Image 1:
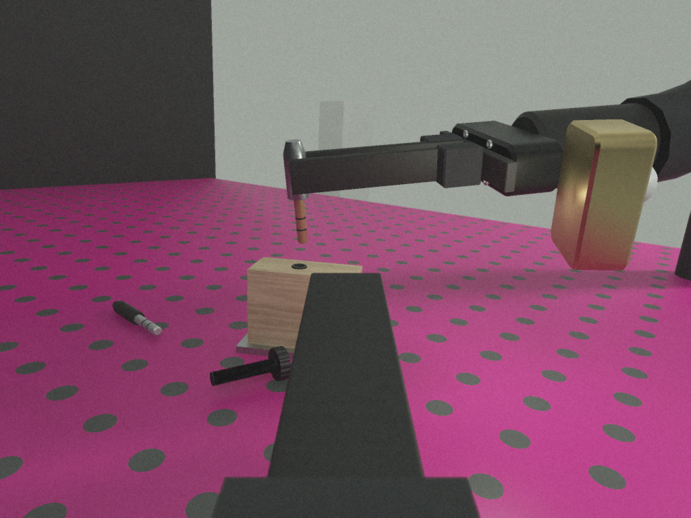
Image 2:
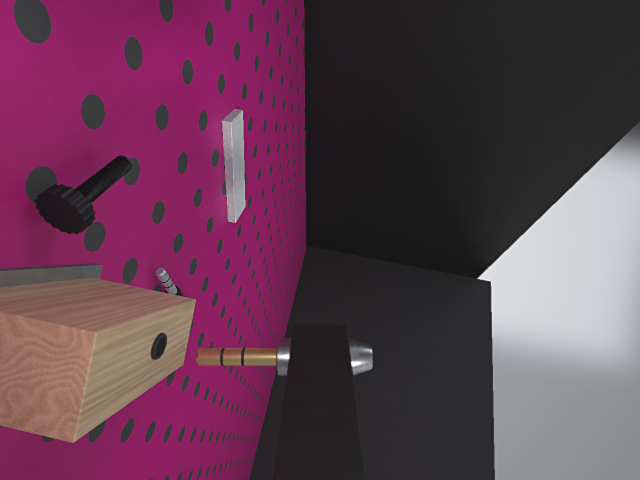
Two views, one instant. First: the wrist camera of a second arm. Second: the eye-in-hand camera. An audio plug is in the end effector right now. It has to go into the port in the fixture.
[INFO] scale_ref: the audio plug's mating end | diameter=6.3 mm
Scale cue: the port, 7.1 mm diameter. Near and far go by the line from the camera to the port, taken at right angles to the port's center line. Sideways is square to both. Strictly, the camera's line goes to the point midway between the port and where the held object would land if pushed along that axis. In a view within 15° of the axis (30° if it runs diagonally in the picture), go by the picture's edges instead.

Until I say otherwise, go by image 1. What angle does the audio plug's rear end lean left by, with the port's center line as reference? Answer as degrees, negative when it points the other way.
6
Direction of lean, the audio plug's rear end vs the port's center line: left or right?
Left
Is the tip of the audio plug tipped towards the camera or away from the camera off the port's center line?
Away
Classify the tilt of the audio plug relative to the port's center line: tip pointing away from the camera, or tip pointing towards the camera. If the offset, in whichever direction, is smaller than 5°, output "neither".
Away
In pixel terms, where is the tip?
(302, 242)
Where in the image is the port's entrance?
(299, 265)
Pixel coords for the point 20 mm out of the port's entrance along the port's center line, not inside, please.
(300, 235)
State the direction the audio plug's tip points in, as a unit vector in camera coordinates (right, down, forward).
[0.05, 0.90, 0.43]
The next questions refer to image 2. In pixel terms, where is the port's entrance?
(160, 346)
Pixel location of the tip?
(197, 356)
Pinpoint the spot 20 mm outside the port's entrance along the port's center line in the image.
(211, 357)
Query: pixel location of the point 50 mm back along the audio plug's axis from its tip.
(333, 356)
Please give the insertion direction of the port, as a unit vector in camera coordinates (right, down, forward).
[-0.98, -0.19, 0.07]
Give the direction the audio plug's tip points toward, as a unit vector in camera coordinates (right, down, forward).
[-1.00, 0.00, 0.00]
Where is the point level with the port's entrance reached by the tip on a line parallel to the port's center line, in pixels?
(158, 348)
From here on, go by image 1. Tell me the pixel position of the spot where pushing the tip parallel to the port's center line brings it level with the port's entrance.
(302, 265)
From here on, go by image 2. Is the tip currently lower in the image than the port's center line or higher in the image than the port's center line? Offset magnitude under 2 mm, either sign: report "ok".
ok
